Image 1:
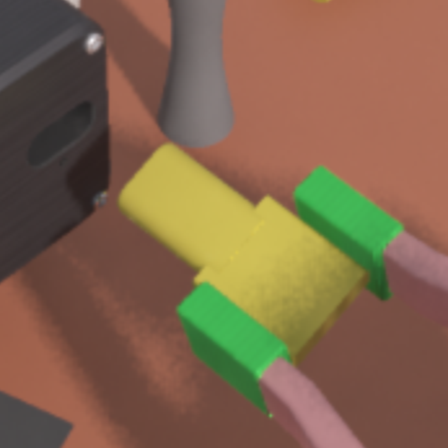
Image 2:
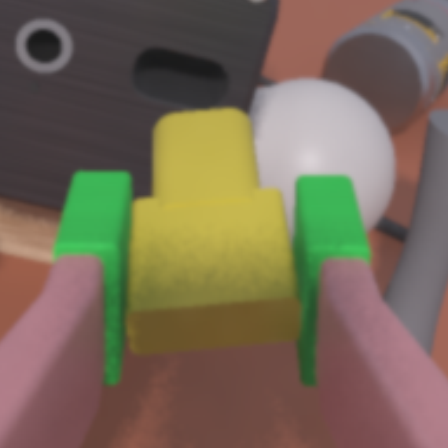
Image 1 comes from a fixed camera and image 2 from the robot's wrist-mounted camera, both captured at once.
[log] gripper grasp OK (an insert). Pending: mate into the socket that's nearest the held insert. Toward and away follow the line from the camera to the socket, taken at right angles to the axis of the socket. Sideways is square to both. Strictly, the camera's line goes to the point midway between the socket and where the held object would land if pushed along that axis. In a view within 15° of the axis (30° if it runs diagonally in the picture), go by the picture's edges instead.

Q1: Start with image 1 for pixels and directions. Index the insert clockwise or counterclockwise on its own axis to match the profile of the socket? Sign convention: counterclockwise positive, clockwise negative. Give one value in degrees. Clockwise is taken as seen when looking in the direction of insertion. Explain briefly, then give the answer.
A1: Across its tip, its midline runs from [118, 206] to [170, 146]
Matched to the socket, that would run from [117, 200] to [170, 152]
So it's rolled about 19° counterclockwise
=> -19

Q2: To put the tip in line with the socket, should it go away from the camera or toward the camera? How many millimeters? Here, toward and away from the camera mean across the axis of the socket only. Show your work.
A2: Image 1: tip at [144, 176], socket at [61, 135]
Image 2: tip at [203, 132], socket at [180, 80]
Let g be the gap along the axis, d the offset away from image 1's camera, and s the offset downward in image 1
s ≈ -3.8 mm
In image 1 it looks 17.9 mm out along the axis: 0.86 g + 0.51 d = 17.9
In image 2 it looks 8.6 mm out along the axis: 0.36 g + 0.87 d + 0.33 s = 8.6
Solving: g = 18.7 mm, d = 3.6 mm
=> Toward, 3.6 mm

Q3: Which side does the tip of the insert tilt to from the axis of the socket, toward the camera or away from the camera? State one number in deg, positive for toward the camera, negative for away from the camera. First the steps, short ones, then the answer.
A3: If it were straight, the insert would be seen about 62° from end-on
It's seen about 71° from end-on
Its back end leans 71 - 62 = 9° away from the camera, so its tip points toward the camera
=> 9
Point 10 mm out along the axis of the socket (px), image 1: [95, 162]
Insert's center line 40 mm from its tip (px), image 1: [300, 297]
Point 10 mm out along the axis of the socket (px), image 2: [178, 100]
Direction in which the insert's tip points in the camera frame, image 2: [-0.06, -0.43, 0.90]
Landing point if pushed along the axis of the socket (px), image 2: [204, 92]
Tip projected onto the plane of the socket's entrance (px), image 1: [80, 125]

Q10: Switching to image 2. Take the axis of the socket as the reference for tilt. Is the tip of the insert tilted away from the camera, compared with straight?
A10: No

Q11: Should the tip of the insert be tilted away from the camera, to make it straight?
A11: Yes
